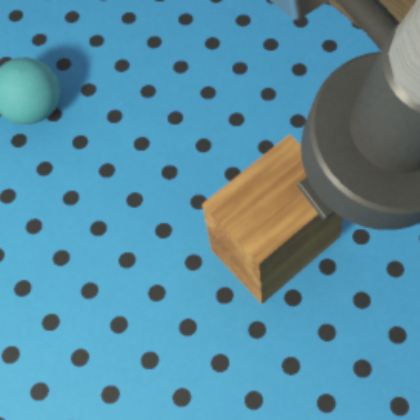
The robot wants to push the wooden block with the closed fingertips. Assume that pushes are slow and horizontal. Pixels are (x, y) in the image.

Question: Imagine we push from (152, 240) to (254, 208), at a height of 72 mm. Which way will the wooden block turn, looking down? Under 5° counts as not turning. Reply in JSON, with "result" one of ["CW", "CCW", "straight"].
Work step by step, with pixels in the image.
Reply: In the image, it goes mostly right.
The center of mass is at (275, 221). Projected to the push's height, it's at (275, 201).
The push's line passes through the center of mass.
Pushing right, through the center of mass, slides it with almost no turn.
Answer: {"result": "straight"}
